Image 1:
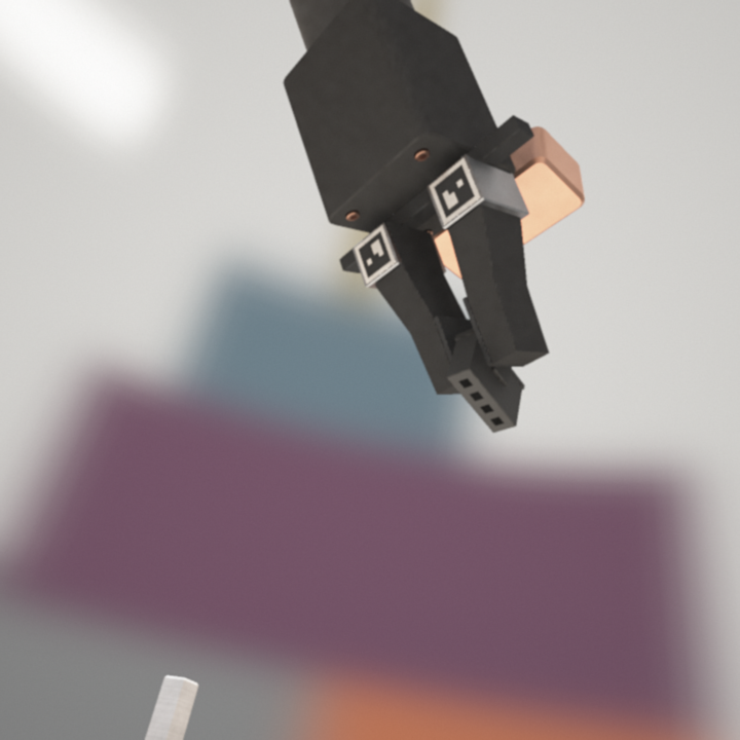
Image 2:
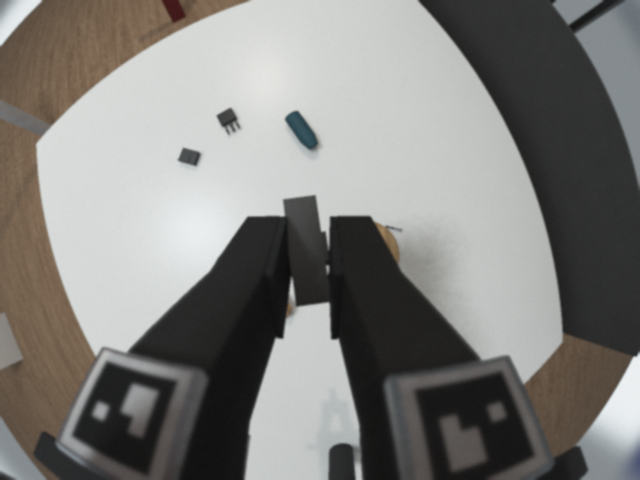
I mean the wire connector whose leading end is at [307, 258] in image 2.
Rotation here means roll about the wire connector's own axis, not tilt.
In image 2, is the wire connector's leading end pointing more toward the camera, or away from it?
away
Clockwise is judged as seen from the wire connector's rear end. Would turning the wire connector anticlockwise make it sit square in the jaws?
no
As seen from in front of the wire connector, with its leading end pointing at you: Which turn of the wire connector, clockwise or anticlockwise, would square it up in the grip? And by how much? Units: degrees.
8° anticlockwise
